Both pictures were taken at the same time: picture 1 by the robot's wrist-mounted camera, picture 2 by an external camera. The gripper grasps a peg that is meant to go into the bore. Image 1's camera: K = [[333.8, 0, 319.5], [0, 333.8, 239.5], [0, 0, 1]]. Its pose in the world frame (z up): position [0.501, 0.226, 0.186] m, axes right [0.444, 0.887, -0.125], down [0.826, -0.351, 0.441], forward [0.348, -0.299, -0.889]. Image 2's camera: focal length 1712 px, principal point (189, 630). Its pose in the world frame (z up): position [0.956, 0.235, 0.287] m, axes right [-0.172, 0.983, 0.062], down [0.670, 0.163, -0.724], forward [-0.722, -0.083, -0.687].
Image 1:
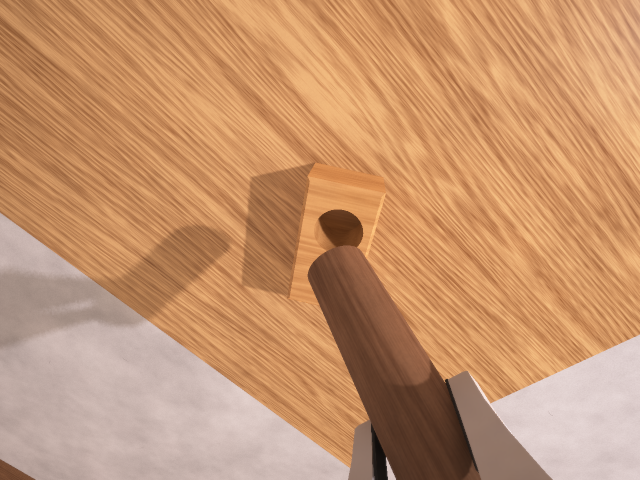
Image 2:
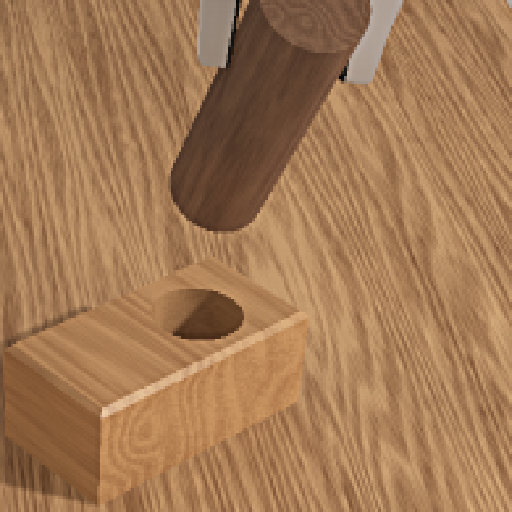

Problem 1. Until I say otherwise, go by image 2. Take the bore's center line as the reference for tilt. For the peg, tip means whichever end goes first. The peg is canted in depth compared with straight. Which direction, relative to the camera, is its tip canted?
Away from the camera
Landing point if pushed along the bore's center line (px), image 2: (206, 314)
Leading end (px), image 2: (216, 188)
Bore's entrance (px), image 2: (197, 313)
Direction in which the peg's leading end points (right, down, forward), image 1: [-0.35, -0.66, 0.67]

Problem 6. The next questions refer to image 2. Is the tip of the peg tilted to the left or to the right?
The tip is tilted to the left.

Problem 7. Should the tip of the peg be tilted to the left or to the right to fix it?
The tip should be tilted to the right.
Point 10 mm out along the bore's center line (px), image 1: (336, 241)
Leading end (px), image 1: (336, 268)
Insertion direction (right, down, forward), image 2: [-0.06, 0.72, 0.69]
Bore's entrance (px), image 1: (338, 232)
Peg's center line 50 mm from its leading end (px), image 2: (273, 80)
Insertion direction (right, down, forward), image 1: [0.12, -0.44, 0.89]
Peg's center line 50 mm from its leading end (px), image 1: (397, 382)
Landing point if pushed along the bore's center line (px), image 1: (342, 229)

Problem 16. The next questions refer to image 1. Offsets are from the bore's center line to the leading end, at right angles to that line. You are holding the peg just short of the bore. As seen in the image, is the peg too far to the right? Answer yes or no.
Yes

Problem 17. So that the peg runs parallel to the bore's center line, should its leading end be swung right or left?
Right

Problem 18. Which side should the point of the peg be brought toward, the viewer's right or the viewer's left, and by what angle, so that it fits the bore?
The viewer's right, 29°

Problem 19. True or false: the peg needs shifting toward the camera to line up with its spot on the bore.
False
